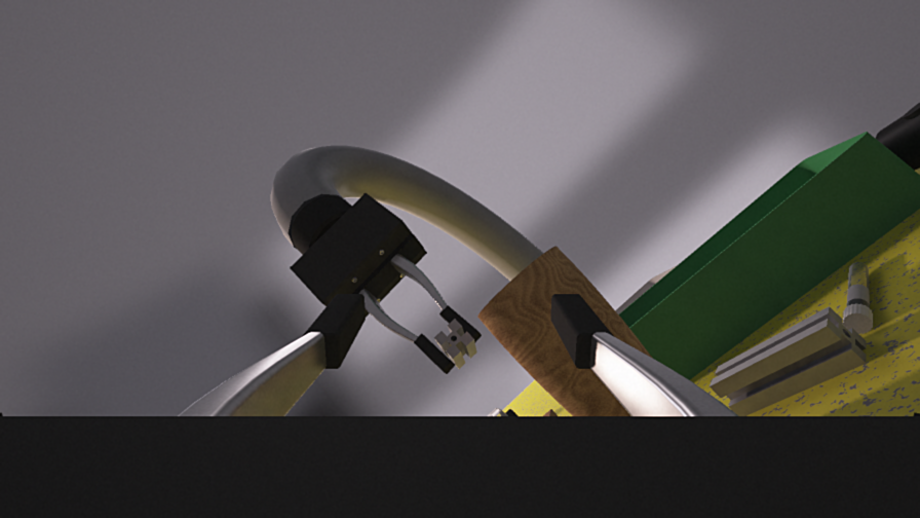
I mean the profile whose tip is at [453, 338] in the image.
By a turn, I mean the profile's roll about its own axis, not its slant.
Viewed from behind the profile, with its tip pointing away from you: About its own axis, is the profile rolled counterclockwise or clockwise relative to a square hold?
Counterclockwise
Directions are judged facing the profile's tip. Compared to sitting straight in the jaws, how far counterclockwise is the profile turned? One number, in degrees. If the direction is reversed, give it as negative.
-4.8
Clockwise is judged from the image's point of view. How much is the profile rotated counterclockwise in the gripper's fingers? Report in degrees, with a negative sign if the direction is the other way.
-4.8
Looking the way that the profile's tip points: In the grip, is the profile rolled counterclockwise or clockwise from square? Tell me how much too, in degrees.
Counterclockwise, 4.8°
